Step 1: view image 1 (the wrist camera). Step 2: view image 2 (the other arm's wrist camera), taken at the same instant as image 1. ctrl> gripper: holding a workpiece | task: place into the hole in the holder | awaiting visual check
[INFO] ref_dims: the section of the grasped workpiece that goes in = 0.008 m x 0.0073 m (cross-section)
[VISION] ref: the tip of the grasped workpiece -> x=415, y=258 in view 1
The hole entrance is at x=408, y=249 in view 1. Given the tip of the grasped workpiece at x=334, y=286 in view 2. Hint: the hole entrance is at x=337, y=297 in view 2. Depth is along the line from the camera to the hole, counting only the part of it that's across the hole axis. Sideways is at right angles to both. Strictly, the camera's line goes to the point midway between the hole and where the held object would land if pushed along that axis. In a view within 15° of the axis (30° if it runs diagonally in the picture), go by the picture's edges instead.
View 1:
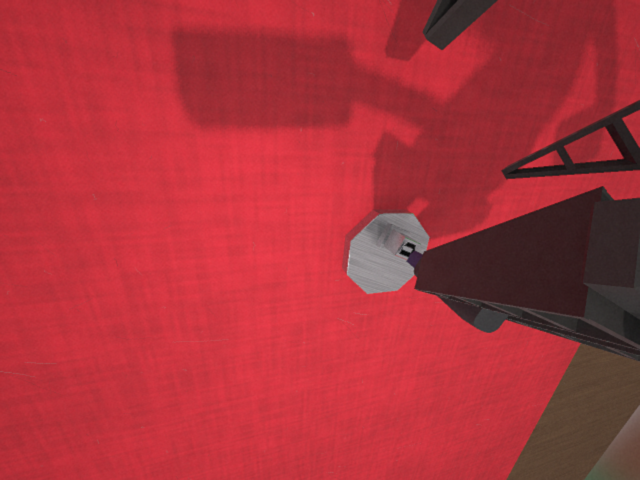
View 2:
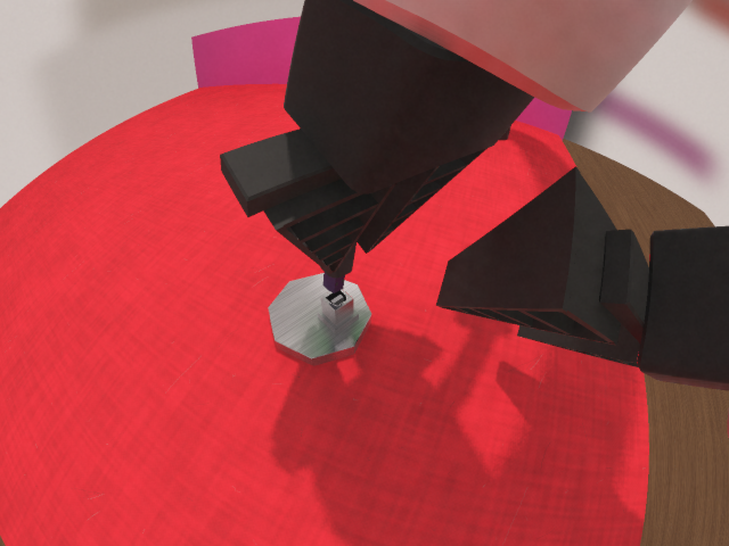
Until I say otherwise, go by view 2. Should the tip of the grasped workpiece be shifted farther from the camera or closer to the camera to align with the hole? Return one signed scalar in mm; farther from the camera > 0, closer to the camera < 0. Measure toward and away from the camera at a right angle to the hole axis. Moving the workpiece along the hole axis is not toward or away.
-1
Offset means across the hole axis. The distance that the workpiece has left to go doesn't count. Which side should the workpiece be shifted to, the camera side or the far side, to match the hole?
The camera side, 1 mm.
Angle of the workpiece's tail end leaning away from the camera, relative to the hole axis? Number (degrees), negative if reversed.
5.1
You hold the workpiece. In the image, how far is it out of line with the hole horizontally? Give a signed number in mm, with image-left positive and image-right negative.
+1 mm
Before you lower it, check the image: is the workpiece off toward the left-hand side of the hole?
Yes
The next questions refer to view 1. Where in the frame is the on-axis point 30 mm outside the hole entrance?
x=446, y=276
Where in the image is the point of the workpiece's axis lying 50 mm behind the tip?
x=484, y=312
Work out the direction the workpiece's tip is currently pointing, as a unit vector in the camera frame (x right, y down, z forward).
[-0.14, -0.32, 0.94]
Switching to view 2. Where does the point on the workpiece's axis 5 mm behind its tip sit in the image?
x=334, y=279
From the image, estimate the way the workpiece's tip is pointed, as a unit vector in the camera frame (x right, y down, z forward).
[-0.15, 0.77, 0.62]
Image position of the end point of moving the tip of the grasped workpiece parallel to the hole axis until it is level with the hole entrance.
x=334, y=296
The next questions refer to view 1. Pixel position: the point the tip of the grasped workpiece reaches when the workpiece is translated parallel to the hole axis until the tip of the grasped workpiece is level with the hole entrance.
x=407, y=252
